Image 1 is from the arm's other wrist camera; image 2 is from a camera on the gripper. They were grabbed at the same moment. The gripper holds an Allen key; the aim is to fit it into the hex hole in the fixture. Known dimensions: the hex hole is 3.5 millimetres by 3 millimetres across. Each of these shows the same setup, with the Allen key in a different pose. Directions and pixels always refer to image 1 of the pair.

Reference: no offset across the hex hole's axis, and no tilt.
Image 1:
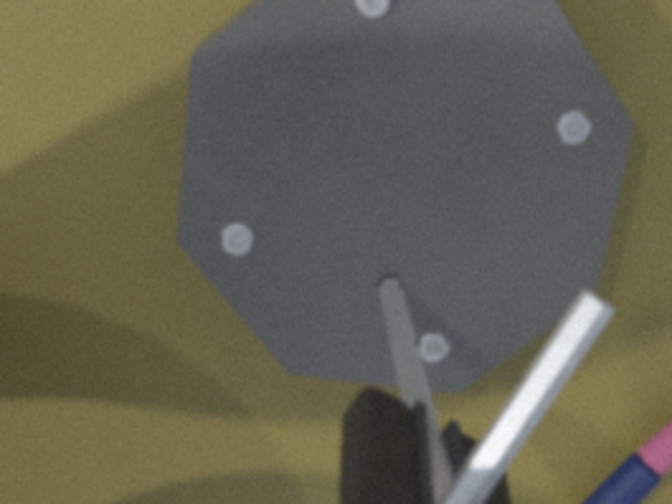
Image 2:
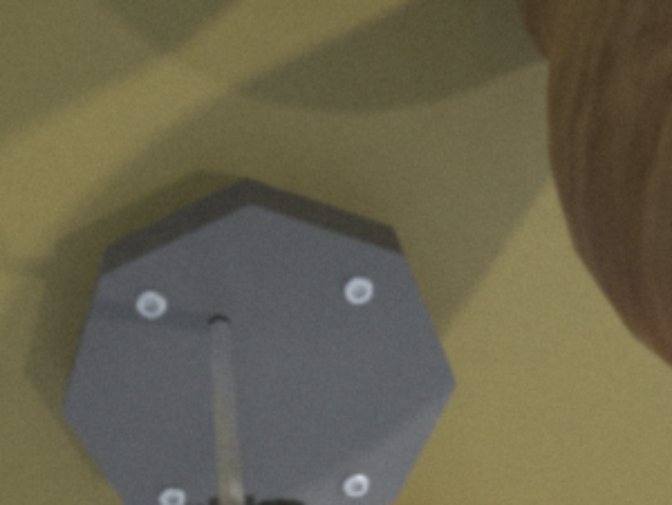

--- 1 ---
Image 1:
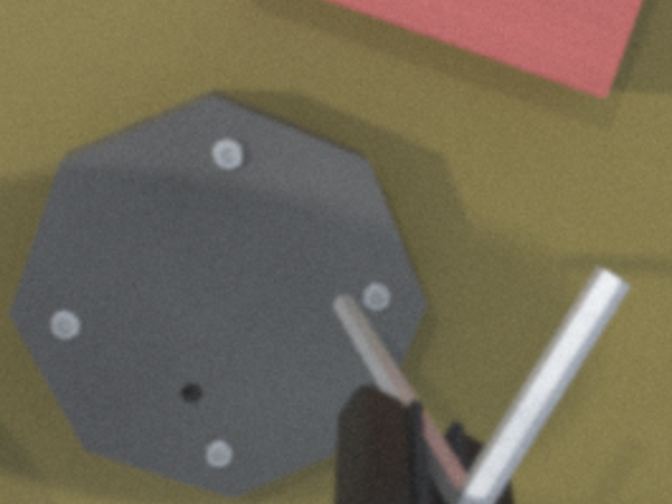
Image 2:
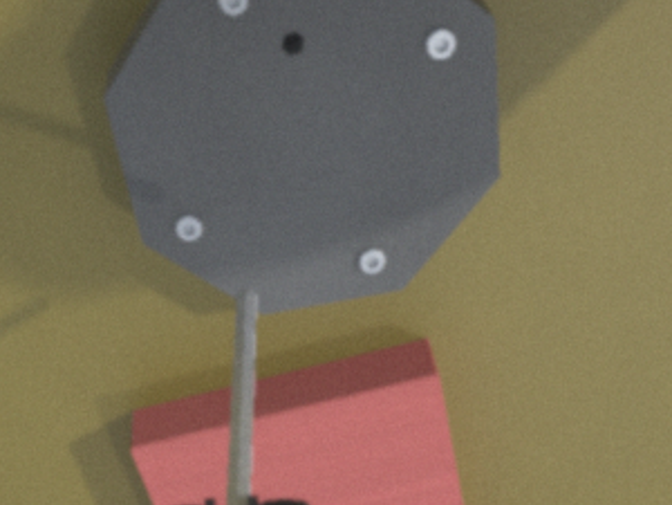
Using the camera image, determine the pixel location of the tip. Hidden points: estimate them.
(344, 304)
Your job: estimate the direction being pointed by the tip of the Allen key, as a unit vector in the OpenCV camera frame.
[-0.23, -0.37, 0.90]

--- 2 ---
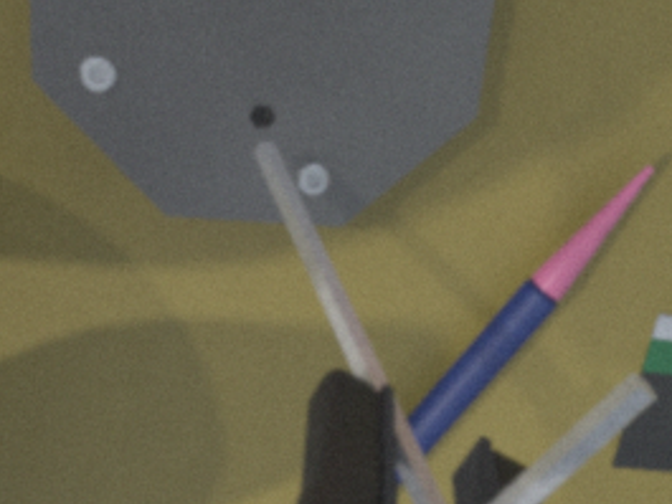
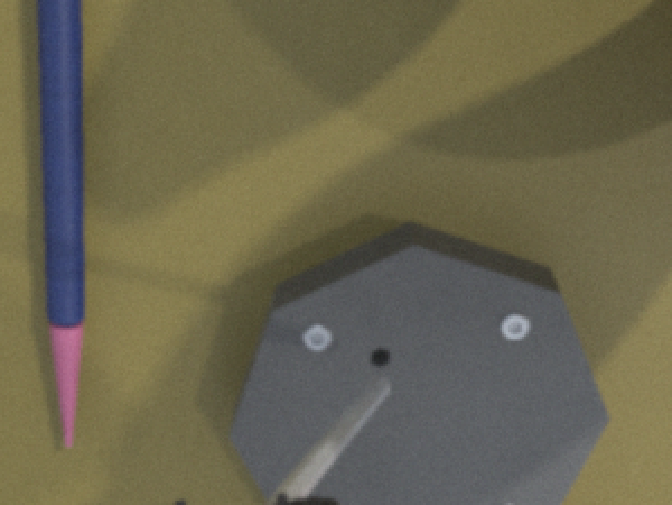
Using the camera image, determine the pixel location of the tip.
(265, 151)
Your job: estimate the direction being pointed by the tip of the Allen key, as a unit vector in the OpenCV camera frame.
[-0.34, -0.70, 0.63]

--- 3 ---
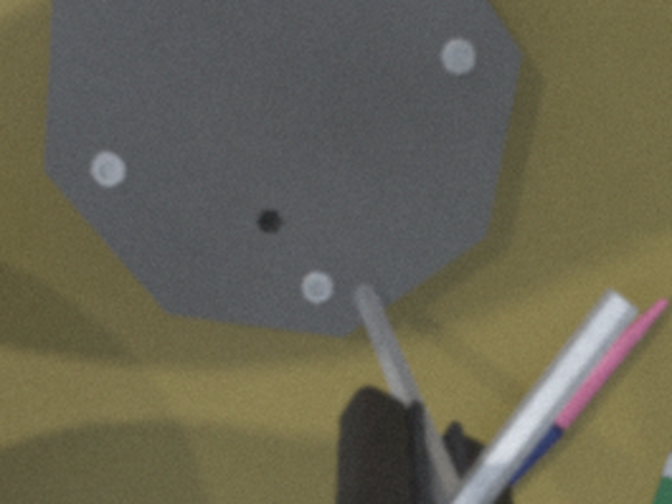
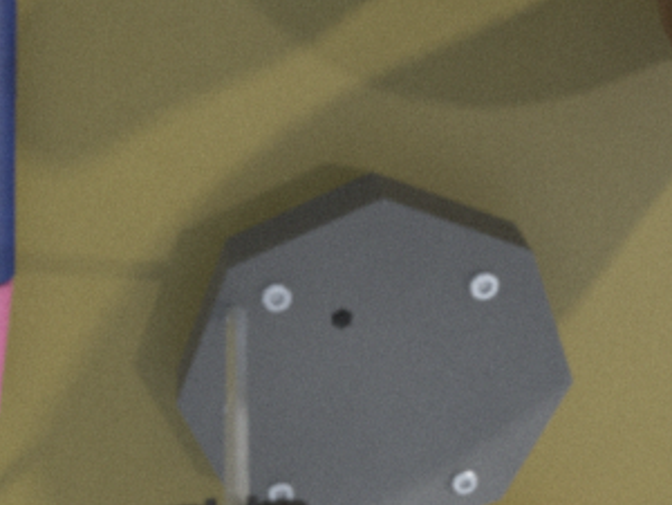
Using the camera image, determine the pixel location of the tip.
(364, 293)
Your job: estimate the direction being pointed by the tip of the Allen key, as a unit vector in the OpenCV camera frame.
[-0.17, -0.40, 0.90]
